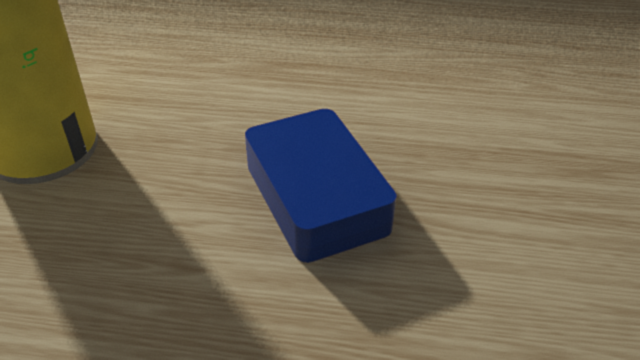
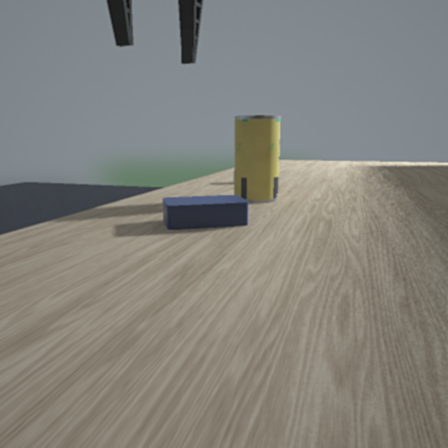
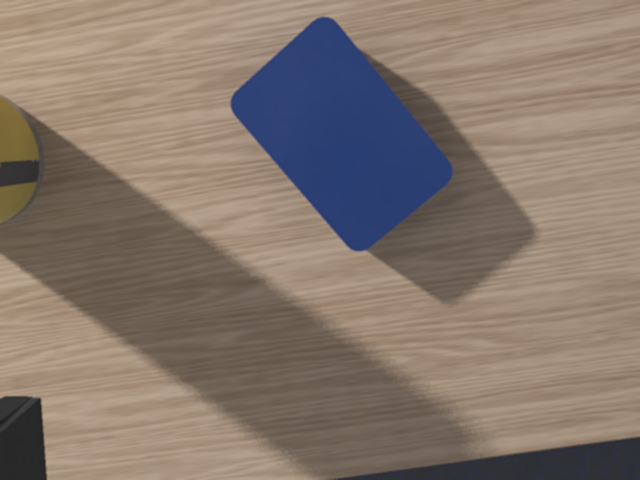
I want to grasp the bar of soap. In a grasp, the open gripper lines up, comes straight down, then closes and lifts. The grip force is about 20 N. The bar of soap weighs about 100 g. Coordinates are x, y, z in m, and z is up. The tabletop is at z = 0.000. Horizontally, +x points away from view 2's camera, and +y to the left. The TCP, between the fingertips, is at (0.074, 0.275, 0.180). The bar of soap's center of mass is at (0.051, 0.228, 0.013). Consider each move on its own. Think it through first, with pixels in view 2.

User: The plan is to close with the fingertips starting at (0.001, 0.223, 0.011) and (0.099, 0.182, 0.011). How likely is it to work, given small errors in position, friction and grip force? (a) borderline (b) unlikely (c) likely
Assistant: Open fingertips: (206, 222) and (243, 205)
Their height above the table: 0.011 m
Way in: clear.
The fingers overlap it by 0.015 m from their tips.
Width at the pads: 0.069 m
Once gripped, the pads press on it about 15° from head-on.
Weight: about 100 g
Center of mass: (204, 211), 0.026 m horizontally from the middle of where it's gripped
The pads can hold that.
Answer: c

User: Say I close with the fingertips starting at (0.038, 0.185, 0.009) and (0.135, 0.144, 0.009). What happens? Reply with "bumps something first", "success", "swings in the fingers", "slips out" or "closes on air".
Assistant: Open fingertips: (243, 216) and (270, 202)
Their height above the table: 0.009 m
Way in: a finger hits the bar of soap at (247, 202).
Answer: bumps something first

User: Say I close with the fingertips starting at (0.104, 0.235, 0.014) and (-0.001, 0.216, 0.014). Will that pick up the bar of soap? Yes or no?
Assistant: Open fingertips: (200, 202) and (213, 219)
Their height above the table: 0.014 m
Way in: clear.
The fingers overlap it by 0.012 m from their tips.
Width at the pads: 0.057 m
Once gripped, the pads press on it head-on.
Weight: about 100 g
Center of mass: (204, 211), 0.002 m horizontally from the middle of where it's gripped
The pads can hold that.
Answer: Yes

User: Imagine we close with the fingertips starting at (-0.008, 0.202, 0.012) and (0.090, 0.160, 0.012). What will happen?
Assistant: Open fingertips: (228, 223) and (261, 206)
Their height above the table: 0.012 m
Way in: clear.
The fingers overlap it by 0.014 m from their tips.
They meet a corner or a slope.
That's too steep for friction to hold.
Answer: It slips out as the fingers close.

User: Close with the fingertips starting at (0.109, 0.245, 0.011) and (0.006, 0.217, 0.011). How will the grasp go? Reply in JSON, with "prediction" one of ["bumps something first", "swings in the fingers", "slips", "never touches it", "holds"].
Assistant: Open fingertips: (193, 204) and (212, 221)
Their height above the table: 0.011 m
Way in: clear.
The fingers overlap it by 0.015 m from their tips.
Width at the pads: 0.056 m
Once gripped, the pads press on it head-on.
Weight: about 100 g
Center of mass: (204, 211), 0.001 m horizontally from the middle of where it's gripped
The pads can hold that.
Answer: {"prediction": "holds"}
